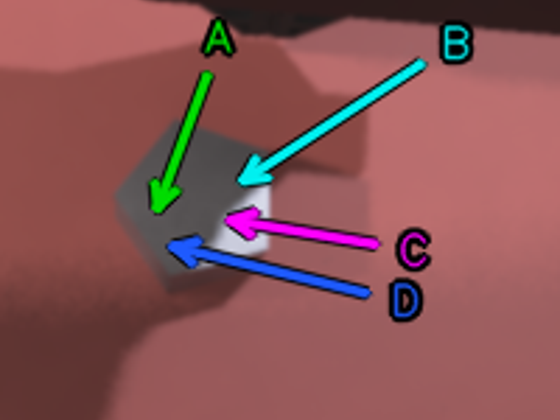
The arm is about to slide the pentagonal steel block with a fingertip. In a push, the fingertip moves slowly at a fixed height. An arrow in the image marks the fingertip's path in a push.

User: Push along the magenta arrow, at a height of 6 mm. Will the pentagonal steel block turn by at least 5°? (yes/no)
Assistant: no

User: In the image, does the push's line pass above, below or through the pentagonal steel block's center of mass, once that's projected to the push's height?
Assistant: Through it

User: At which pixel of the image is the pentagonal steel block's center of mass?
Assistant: [196, 209]

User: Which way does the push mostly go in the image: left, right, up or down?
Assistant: left

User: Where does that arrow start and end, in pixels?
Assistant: From [374, 244] to [230, 220]
